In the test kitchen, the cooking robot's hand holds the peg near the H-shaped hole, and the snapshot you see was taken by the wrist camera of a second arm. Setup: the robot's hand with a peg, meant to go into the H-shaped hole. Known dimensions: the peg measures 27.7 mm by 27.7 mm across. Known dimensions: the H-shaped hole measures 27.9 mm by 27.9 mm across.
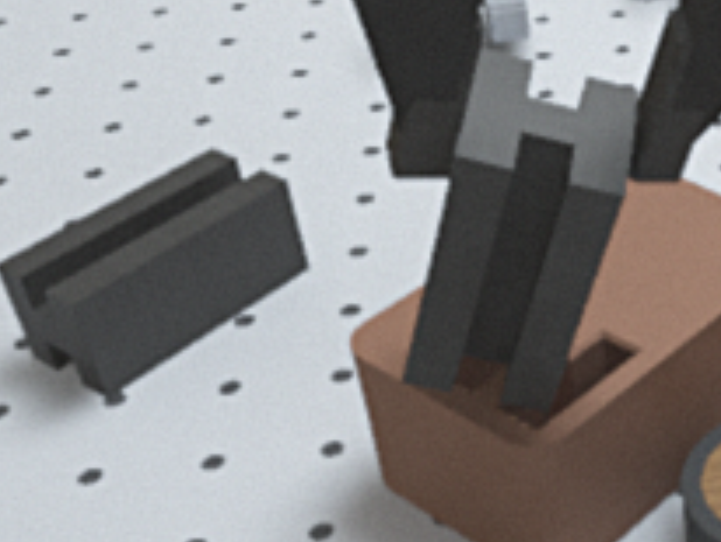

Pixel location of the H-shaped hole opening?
(537, 359)
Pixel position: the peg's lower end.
(486, 342)
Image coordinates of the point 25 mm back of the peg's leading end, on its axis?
(511, 257)
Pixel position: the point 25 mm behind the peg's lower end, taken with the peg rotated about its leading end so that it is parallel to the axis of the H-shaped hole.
(468, 238)
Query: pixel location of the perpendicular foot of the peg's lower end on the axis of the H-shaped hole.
(533, 331)
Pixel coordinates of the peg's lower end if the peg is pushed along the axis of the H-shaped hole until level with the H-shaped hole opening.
(491, 371)
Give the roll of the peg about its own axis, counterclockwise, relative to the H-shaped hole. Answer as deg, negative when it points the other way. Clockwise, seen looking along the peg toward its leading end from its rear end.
38
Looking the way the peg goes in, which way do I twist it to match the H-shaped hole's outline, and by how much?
Clockwise, 38°
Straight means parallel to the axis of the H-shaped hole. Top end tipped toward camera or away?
toward
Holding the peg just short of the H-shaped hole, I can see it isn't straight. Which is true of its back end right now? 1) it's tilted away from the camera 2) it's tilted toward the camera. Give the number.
2
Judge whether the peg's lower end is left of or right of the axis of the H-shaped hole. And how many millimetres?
9 mm left
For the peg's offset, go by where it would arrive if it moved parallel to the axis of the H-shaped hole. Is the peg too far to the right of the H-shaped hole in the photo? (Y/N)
N
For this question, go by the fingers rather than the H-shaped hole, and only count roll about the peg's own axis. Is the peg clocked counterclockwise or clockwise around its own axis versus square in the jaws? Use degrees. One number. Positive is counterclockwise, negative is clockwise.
-19
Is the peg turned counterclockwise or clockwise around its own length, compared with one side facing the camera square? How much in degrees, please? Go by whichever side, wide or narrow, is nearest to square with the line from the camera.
4° counterclockwise
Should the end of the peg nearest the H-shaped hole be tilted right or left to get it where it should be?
right
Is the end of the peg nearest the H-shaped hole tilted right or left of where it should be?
left
